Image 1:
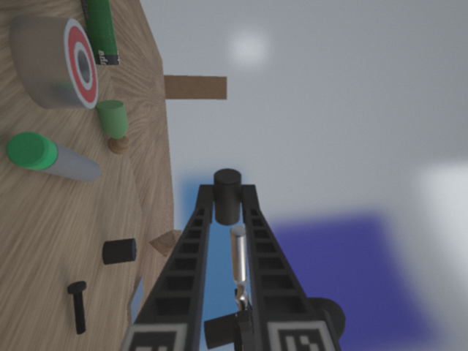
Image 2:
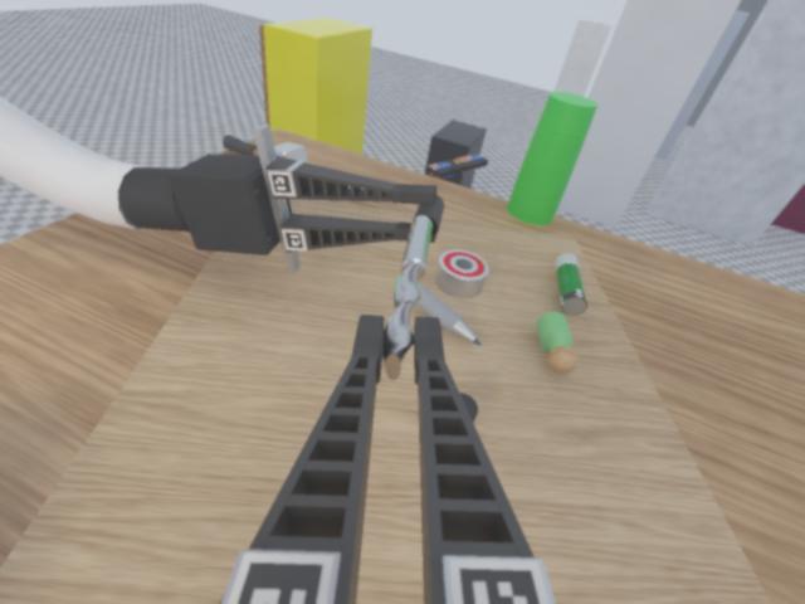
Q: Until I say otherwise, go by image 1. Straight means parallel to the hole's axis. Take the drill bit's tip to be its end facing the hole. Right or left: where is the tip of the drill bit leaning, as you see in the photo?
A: left

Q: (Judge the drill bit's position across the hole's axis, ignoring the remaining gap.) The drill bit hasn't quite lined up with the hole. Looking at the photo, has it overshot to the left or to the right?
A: It has overshot to the right.

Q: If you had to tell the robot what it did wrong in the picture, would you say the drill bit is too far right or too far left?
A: I'd say it's too far right.

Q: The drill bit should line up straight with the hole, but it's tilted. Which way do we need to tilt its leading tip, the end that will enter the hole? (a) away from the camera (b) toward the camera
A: a

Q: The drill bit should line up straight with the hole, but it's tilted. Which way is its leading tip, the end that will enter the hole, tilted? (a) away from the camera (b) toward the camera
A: b

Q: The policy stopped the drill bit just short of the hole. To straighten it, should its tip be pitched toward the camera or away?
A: Its tip should be pitched away from the camera.
